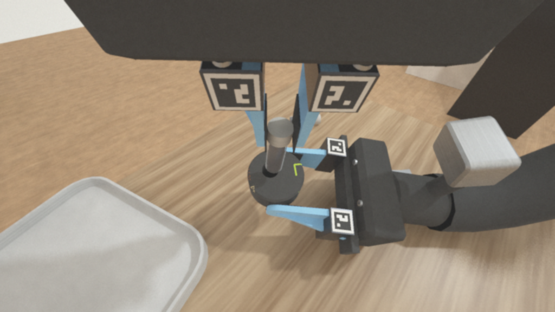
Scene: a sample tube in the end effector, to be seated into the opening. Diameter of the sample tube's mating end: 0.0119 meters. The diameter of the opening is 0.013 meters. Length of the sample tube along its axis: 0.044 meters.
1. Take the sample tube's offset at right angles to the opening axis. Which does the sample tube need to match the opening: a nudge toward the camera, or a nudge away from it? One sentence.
It needs a nudge away from the camera.
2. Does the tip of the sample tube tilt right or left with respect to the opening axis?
Left
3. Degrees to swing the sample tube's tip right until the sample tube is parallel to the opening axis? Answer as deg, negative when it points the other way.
3
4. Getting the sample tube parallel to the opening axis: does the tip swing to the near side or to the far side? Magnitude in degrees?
Far side, 4 degrees
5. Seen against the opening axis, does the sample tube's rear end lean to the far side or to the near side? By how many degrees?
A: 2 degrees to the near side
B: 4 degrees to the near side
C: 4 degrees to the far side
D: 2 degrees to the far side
C
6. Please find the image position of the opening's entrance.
[270, 169]
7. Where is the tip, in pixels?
[273, 166]
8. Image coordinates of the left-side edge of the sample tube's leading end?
[266, 165]
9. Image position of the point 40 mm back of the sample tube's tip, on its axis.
[279, 131]
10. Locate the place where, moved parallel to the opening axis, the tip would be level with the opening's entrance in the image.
[273, 172]
